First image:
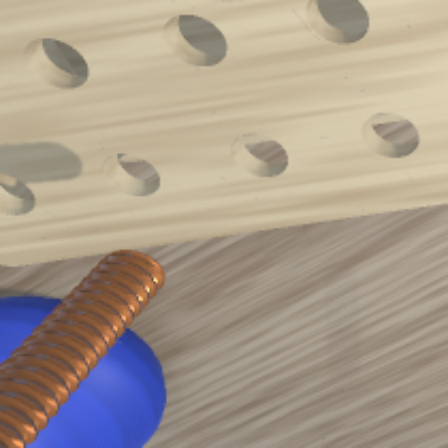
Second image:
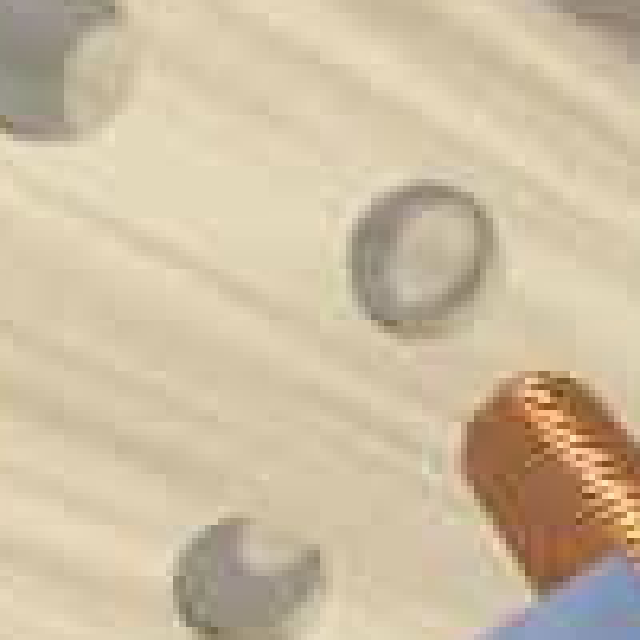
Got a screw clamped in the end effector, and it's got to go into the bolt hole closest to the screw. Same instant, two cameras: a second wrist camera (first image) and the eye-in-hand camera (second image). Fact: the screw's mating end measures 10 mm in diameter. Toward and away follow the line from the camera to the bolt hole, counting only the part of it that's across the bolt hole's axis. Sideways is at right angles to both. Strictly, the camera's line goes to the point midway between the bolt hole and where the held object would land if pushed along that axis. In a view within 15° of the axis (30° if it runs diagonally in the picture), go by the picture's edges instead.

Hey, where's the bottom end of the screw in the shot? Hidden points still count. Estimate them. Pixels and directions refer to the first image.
(135, 269)
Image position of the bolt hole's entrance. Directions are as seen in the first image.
(259, 155)
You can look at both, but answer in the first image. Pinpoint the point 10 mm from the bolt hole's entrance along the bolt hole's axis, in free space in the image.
(227, 192)
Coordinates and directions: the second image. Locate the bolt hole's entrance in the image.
(427, 263)
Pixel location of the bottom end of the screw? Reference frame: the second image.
(537, 447)
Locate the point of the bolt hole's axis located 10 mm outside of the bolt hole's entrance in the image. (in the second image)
(458, 305)
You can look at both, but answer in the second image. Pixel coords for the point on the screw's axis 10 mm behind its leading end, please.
(582, 509)
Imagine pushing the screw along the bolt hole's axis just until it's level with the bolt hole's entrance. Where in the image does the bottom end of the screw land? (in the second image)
(436, 306)
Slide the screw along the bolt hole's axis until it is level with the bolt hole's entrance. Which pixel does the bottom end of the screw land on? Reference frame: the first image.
(244, 147)
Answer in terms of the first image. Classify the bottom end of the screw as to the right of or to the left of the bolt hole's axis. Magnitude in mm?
3.2 mm left
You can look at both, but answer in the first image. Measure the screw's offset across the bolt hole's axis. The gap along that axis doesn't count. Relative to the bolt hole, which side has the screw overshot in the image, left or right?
Left
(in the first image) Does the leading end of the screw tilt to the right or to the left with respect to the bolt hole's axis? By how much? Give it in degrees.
0°
